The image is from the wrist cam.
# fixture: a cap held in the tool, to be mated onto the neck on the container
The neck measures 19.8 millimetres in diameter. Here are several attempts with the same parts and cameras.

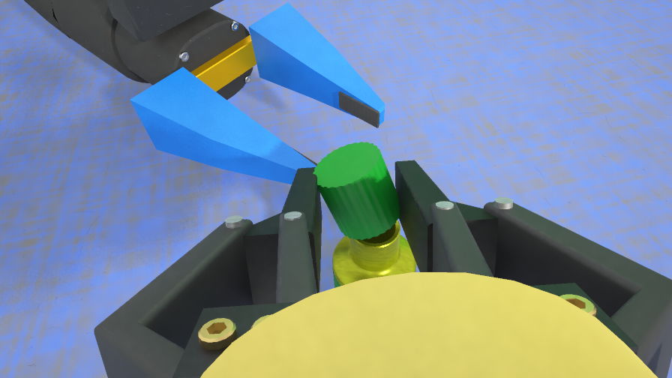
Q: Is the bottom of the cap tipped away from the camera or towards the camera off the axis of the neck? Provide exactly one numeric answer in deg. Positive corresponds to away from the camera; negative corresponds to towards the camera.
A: -8
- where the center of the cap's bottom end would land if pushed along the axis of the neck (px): (370,226)

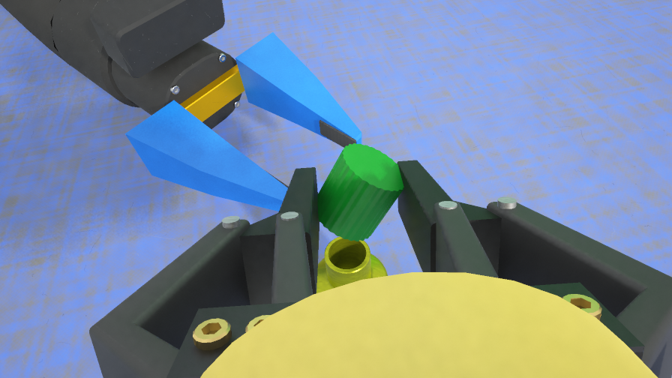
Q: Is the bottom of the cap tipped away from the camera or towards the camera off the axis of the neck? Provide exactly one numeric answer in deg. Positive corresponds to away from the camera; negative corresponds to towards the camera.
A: -8
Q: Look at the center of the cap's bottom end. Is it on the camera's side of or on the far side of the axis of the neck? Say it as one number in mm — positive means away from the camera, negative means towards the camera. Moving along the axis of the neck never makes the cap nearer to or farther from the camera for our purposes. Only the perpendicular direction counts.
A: -2
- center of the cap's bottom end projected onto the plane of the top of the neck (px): (347,257)

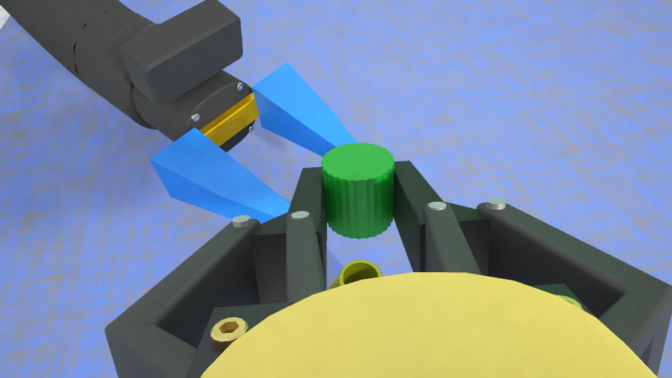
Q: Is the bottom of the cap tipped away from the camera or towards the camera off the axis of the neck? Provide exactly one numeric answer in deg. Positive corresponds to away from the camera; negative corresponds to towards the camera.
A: -10
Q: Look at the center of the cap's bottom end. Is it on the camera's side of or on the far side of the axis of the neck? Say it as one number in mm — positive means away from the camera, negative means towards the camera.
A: -3
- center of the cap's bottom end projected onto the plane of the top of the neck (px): (361,283)

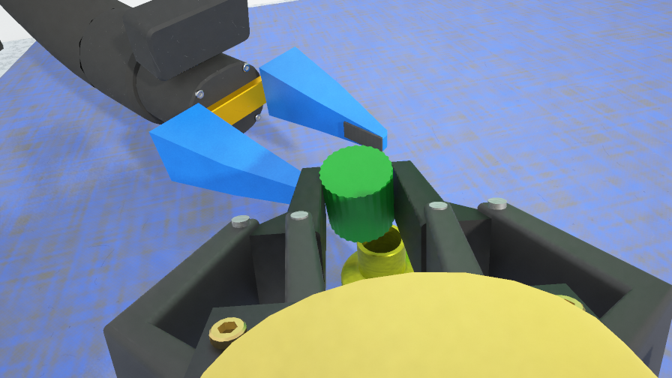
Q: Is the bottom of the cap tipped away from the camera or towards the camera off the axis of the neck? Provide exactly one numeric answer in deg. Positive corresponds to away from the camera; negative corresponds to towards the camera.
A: 10
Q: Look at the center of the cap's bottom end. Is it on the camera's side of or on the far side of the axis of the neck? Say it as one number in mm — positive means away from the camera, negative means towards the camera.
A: -1
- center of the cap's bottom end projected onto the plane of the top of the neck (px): (363,240)

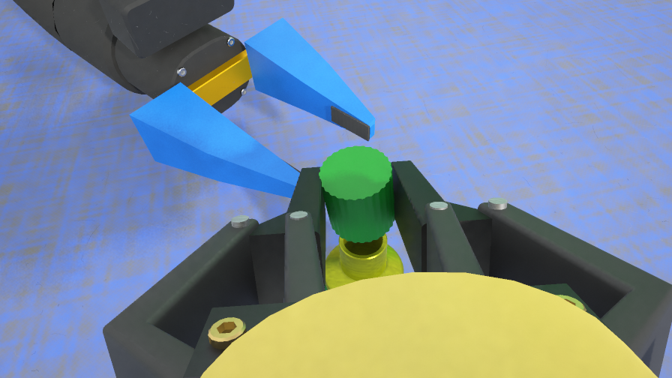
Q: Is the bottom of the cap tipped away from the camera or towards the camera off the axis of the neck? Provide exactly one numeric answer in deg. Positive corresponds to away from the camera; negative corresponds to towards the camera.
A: 4
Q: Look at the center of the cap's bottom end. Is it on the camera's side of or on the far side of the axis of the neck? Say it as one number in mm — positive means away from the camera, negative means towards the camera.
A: 0
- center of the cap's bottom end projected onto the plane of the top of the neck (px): (362,239)

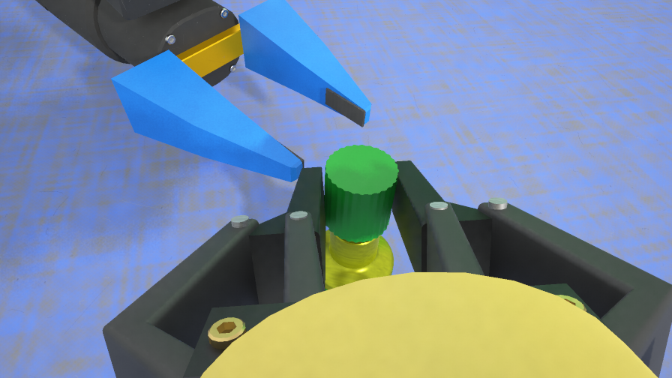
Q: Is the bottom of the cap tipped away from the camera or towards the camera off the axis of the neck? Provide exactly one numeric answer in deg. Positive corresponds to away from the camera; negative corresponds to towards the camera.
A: 0
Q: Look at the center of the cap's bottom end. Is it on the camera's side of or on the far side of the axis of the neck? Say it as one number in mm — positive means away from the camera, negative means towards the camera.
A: 0
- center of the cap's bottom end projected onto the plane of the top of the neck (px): (355,224)

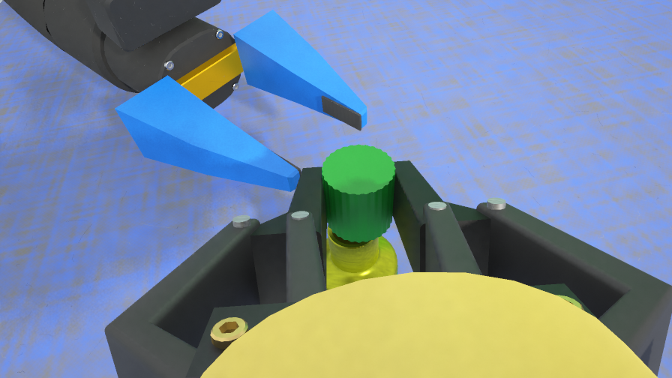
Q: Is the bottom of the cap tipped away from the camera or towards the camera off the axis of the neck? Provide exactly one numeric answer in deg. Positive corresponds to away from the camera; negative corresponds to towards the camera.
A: 1
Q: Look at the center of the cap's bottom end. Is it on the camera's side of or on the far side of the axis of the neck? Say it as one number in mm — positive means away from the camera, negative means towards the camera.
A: 1
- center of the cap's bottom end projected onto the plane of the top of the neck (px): (360,225)

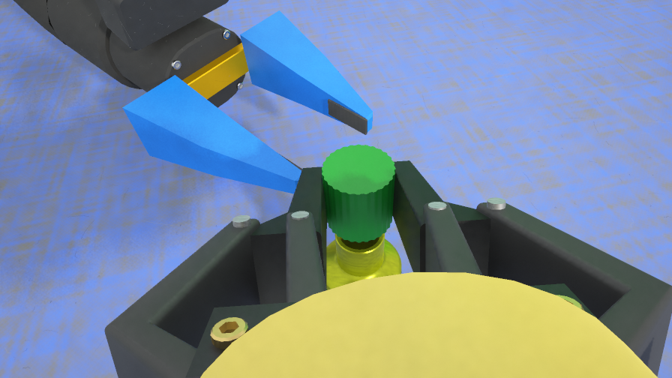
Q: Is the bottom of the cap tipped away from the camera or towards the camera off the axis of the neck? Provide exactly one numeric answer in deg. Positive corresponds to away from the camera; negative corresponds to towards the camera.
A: 0
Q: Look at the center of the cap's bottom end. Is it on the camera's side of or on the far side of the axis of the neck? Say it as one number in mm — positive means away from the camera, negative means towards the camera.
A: 0
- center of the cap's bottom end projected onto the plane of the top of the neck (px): (359,233)
